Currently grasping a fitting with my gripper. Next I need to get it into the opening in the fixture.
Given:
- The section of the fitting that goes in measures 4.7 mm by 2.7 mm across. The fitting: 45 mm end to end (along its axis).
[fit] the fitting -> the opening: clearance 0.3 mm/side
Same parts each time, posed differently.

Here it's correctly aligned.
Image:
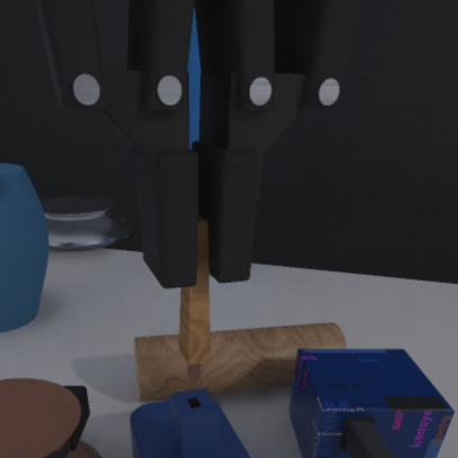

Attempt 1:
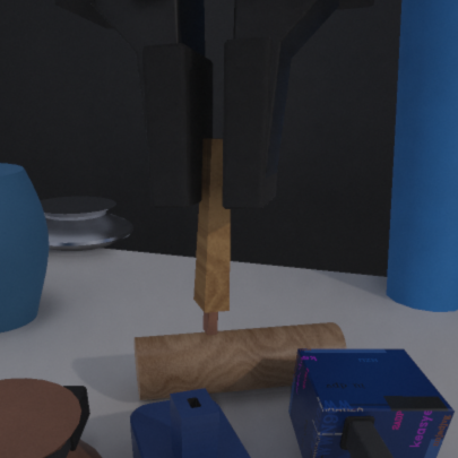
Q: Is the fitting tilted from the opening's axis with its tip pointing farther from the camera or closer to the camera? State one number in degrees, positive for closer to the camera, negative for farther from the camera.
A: 3
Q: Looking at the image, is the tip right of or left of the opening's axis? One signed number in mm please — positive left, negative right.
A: -4.2
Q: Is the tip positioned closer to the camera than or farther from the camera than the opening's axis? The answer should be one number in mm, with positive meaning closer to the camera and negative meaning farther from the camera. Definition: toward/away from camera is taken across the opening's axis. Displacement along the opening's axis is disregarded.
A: 5.0
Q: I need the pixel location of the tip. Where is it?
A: (210, 331)

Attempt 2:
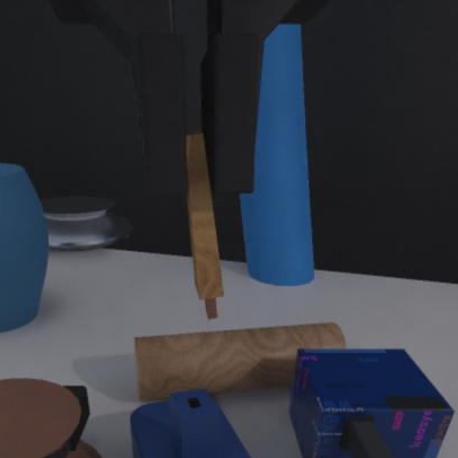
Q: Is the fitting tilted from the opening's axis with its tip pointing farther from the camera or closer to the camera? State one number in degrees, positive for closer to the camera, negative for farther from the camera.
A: -3
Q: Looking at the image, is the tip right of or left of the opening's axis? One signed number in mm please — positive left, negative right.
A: -4.7
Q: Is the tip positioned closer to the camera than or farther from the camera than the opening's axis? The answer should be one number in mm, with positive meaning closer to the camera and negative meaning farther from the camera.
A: -3.2
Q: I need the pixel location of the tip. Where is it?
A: (211, 315)
